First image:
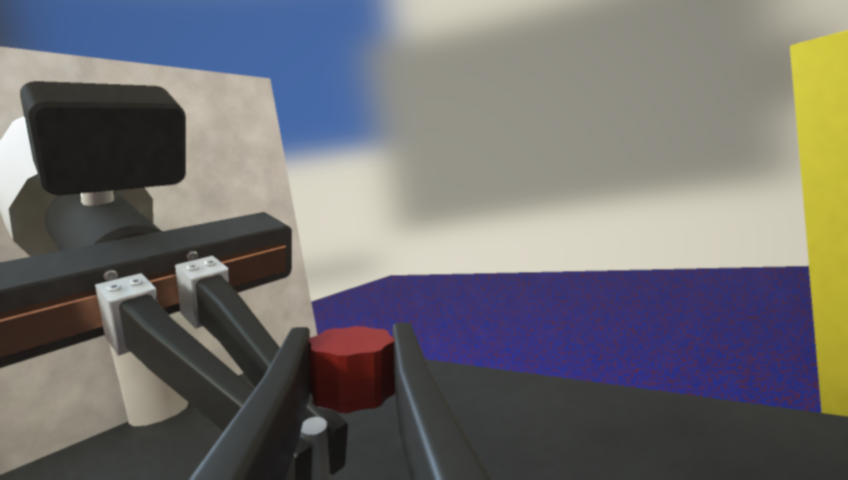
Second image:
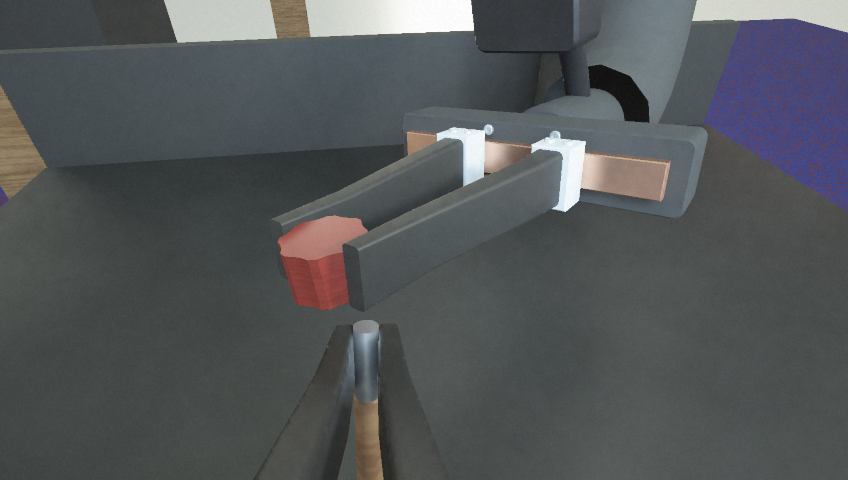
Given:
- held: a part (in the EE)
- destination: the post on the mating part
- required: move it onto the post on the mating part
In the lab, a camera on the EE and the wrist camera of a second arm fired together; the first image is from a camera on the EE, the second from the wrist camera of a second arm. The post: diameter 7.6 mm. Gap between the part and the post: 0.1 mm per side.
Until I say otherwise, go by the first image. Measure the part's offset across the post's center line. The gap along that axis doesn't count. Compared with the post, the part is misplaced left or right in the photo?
Right
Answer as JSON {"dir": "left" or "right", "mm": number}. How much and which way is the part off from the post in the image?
{"dir": "right", "mm": 11.9}
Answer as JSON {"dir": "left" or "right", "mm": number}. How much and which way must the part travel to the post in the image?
{"dir": "left", "mm": 11.9}
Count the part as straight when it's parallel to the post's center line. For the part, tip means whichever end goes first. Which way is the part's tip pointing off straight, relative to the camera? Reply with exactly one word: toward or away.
toward
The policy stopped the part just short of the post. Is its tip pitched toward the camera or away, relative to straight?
Its tip is pitched toward the camera.
